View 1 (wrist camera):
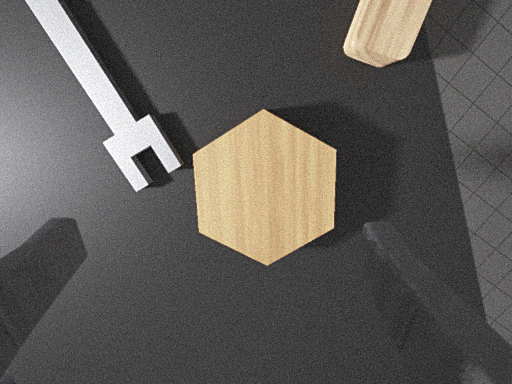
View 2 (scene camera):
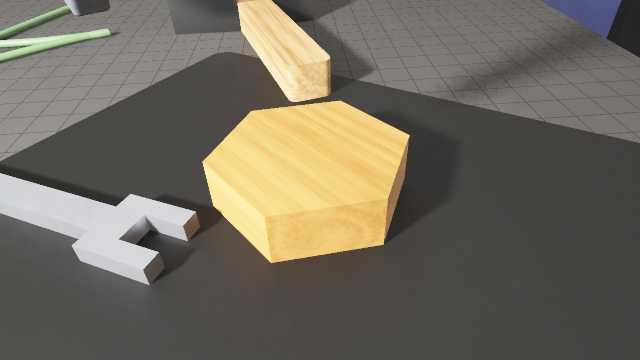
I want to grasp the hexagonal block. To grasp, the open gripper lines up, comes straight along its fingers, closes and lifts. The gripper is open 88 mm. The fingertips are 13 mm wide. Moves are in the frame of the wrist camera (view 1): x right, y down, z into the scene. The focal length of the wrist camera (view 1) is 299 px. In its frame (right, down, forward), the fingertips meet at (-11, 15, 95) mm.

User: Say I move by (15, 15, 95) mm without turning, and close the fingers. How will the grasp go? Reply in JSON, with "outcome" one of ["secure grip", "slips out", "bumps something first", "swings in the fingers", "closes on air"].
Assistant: {"outcome": "slips out"}

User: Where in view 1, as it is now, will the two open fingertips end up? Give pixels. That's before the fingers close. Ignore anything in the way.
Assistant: (193, 238) and (331, 240)

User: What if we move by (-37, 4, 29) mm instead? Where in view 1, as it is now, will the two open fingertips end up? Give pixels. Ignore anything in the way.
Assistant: (35, 236) and (247, 239)

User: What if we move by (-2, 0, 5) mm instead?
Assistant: (84, 235) and (348, 239)

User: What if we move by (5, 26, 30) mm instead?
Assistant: (137, 289) and (347, 292)

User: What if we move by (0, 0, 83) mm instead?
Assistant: (163, 216) and (311, 218)
